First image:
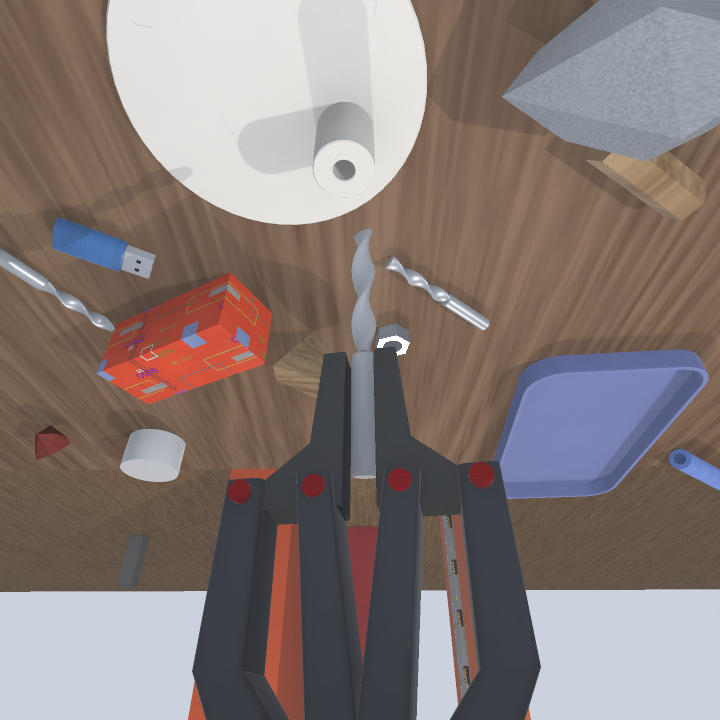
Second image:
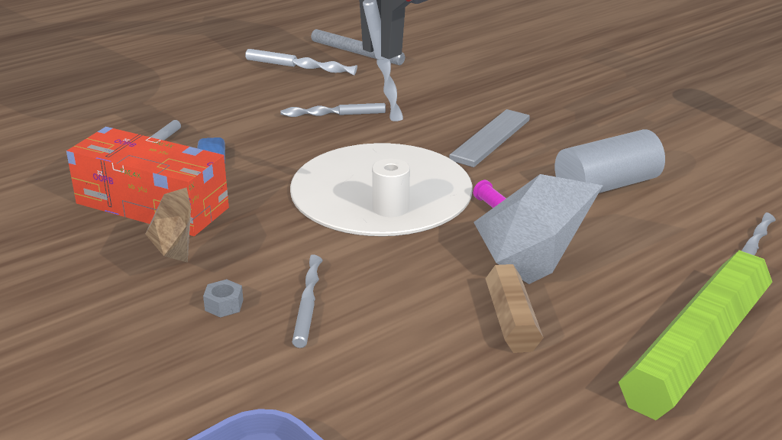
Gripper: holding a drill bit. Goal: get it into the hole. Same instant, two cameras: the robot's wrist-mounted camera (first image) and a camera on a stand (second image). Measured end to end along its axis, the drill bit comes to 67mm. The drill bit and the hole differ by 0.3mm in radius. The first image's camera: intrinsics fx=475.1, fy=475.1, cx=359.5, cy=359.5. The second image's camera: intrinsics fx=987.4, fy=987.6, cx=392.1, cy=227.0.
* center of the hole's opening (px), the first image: (343, 170)
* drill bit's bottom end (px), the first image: (363, 234)
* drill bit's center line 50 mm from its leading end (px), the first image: (364, 406)
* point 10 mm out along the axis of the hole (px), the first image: (343, 189)
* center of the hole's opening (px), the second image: (391, 167)
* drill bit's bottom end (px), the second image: (396, 119)
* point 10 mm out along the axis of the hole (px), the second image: (391, 150)
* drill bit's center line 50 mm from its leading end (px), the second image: (376, 32)
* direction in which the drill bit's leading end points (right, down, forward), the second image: [0.19, 0.74, 0.64]
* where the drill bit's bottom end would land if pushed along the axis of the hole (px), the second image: (396, 172)
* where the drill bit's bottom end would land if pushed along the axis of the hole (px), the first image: (362, 173)
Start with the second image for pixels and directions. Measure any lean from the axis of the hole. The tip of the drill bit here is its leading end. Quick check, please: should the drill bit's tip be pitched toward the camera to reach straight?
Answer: Yes
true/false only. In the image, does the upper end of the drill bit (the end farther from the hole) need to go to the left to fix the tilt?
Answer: false
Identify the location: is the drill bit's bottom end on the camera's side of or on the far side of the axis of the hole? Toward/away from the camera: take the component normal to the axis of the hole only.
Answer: camera's side
